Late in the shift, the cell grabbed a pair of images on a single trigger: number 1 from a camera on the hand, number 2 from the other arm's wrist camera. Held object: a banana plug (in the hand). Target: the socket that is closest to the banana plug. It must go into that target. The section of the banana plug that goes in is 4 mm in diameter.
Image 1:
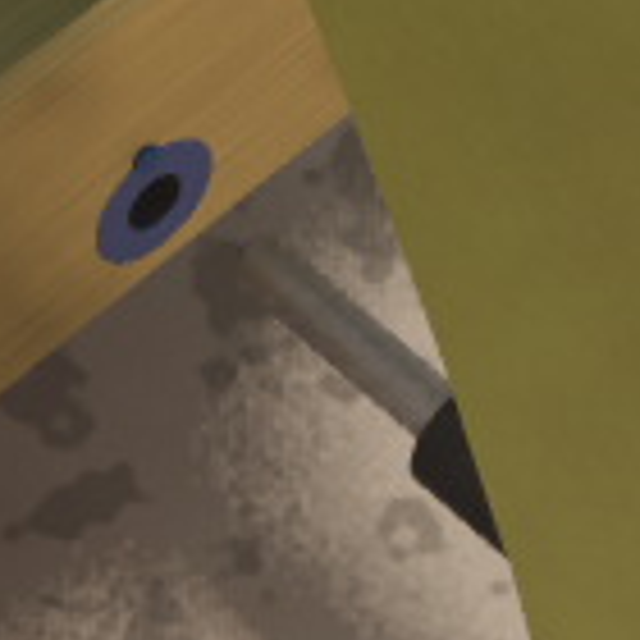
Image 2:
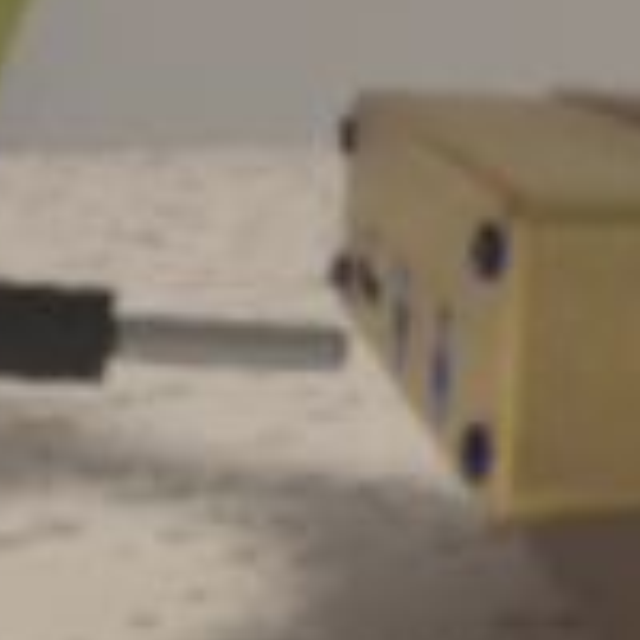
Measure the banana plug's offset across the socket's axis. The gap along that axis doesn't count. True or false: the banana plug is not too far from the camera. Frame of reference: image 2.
True
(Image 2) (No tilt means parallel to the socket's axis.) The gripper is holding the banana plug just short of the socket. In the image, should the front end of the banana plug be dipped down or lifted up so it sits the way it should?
up
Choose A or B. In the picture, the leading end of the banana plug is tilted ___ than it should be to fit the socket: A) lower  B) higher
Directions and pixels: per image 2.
A
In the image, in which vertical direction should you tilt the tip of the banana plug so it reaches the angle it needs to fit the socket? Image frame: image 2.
Up
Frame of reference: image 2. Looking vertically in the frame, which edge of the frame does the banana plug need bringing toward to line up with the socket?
The bottom edge
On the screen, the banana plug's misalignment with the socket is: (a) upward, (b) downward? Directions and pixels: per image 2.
(a) upward
